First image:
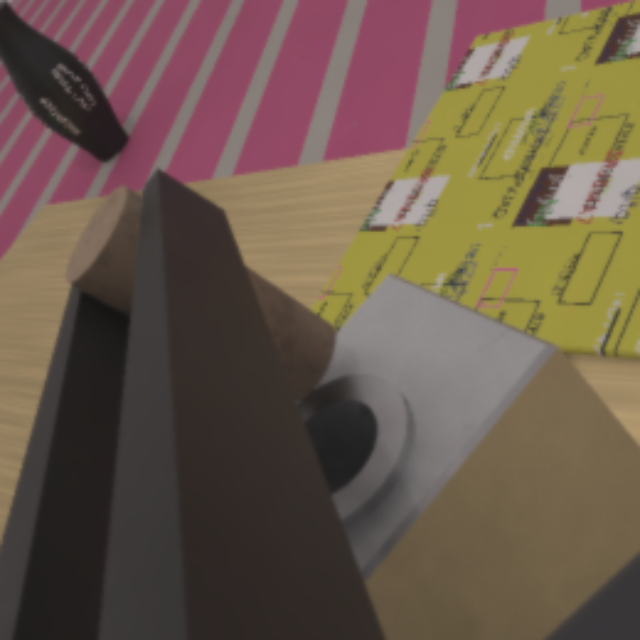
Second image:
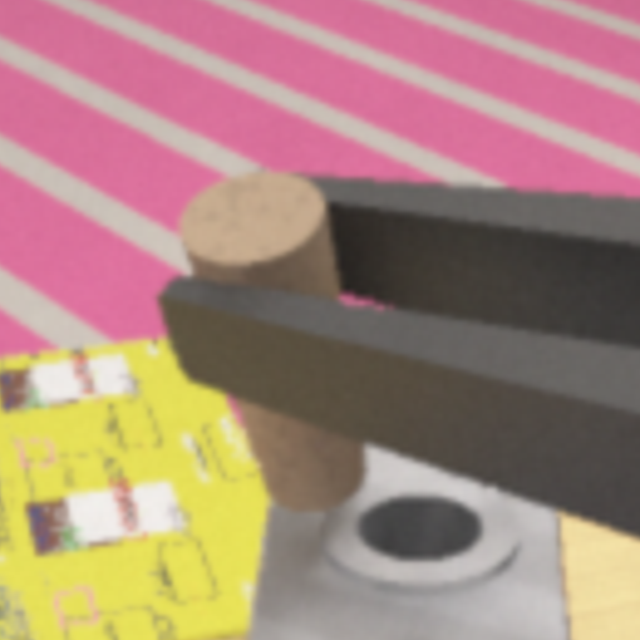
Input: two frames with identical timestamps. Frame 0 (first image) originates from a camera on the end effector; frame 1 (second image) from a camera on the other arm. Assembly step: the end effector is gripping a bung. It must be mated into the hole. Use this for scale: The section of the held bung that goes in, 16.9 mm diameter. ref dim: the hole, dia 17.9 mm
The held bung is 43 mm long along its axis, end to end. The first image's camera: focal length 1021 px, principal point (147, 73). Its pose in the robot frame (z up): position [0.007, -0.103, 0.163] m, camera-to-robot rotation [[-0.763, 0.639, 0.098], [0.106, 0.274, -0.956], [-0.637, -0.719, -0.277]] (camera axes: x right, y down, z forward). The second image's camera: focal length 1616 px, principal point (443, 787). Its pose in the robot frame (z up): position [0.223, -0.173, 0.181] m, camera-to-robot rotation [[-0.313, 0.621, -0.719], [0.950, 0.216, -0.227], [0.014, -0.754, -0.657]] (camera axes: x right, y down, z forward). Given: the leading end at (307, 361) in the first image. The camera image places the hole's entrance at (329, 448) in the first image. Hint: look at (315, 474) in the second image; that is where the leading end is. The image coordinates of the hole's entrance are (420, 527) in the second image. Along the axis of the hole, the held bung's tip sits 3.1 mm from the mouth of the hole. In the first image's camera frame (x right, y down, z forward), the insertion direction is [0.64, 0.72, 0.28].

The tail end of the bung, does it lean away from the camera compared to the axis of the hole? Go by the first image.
Yes
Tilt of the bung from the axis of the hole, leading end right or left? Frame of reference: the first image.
Right
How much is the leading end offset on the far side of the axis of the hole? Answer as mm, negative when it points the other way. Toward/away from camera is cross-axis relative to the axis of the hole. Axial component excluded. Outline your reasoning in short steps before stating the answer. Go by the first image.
The first image: leading end at (307, 361), hole at (329, 448)
The second image: leading end at (315, 474), hole at (420, 527)
Let g be the gap along the axis, d the offset away from the first image's camera, and s the offset to the right in the first image
s ≈ 7.0 mm
In the first image it looks 12.0 mm out along the axis: 0.8 g + 0.61 d - 0.02 s = 12.0
In the second image it looks -14.9 mm across the axis (right is positive): -0.99 d + 0.12 s = -14.9
Solving: g = 3.1 mm, d = 15.9 mm
Answer: 15.9
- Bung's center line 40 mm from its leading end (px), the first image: (111, 242)
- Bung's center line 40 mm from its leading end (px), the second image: (256, 237)
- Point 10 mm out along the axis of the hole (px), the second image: (420, 464)
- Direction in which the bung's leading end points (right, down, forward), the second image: [0.12, 0.57, 0.81]
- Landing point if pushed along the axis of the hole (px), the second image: (316, 493)
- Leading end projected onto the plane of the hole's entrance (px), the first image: (318, 373)
